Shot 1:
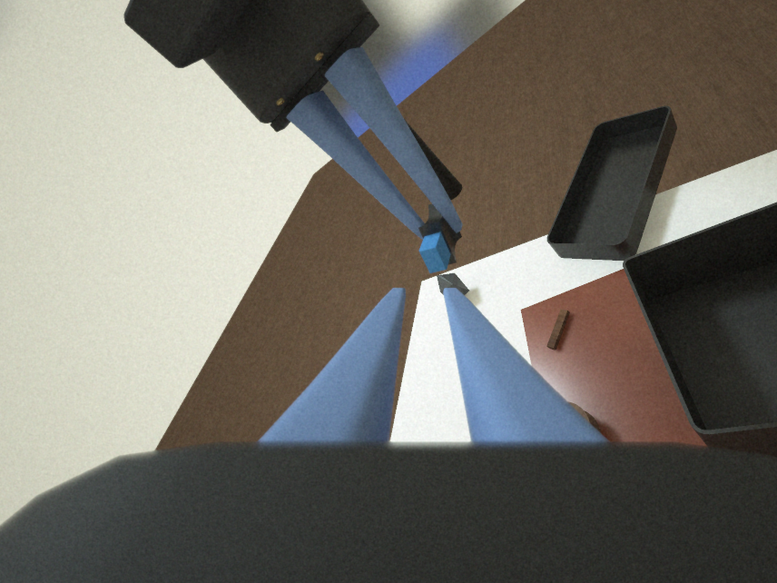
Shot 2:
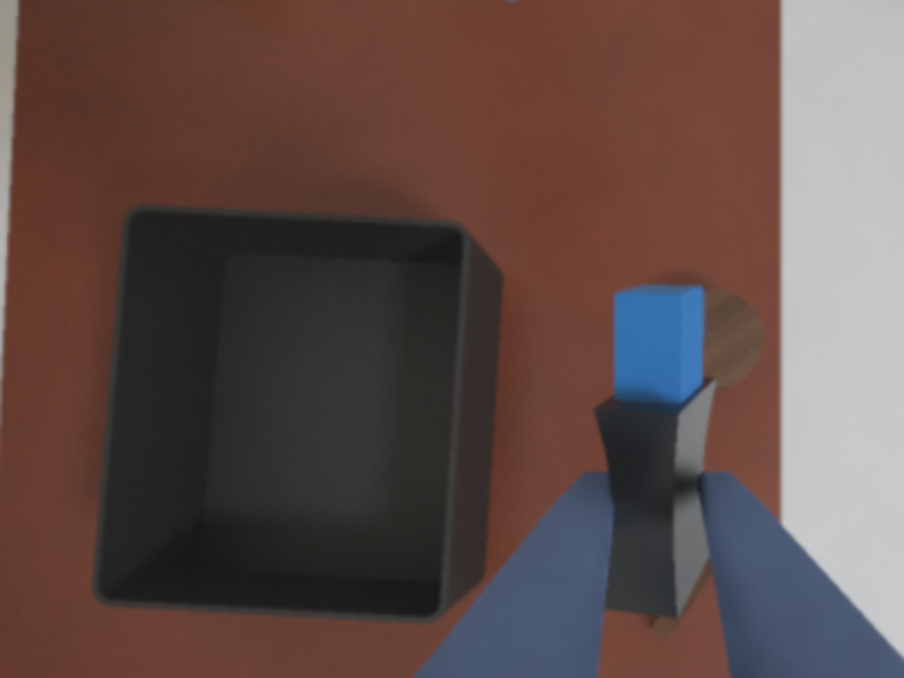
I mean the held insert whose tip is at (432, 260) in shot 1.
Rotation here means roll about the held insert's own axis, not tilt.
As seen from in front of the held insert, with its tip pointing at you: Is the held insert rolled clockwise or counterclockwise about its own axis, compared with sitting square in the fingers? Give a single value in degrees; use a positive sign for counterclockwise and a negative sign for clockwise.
-15
